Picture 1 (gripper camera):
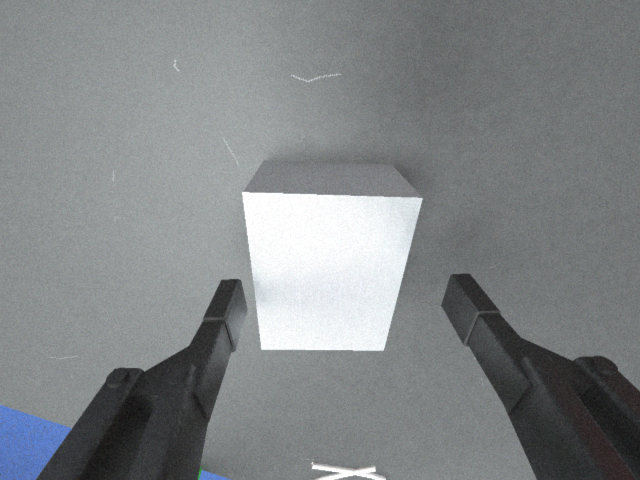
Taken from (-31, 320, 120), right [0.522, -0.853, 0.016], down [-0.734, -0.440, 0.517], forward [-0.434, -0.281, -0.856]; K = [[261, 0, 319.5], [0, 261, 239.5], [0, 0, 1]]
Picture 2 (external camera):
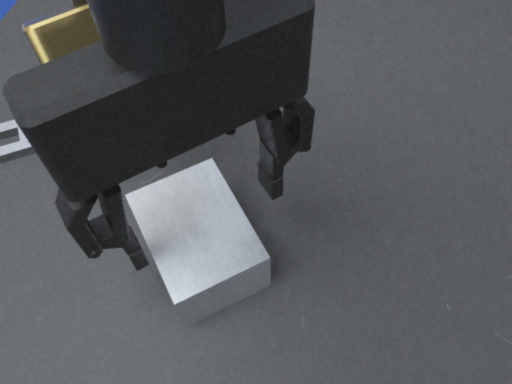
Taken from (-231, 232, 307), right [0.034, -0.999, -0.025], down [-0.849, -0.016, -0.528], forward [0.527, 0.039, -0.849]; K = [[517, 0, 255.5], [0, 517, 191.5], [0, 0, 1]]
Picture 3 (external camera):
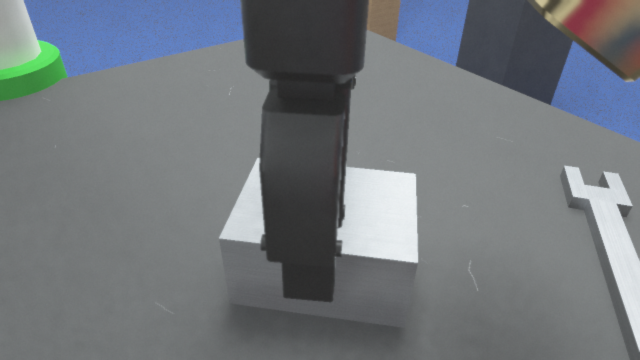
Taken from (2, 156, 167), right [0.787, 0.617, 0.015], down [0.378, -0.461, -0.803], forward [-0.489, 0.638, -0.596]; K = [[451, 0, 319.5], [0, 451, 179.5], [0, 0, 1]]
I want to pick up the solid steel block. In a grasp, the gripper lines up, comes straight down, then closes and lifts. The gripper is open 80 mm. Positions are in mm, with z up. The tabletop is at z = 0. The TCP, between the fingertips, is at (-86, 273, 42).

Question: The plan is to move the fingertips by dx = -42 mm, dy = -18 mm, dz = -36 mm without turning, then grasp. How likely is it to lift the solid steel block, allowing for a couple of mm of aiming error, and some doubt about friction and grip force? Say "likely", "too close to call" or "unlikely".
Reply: unlikely

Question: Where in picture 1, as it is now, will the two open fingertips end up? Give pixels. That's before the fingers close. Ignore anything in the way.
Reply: (258, 309) and (390, 306)

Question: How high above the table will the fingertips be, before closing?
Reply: 6 mm

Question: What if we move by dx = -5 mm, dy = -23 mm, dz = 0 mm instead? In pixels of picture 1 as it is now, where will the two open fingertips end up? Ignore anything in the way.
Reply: (290, 323) and (475, 318)

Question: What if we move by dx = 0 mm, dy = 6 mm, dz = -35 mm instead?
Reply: (248, 242) and (406, 238)

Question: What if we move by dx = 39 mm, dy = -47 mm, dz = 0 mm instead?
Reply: (399, 277) and (605, 272)
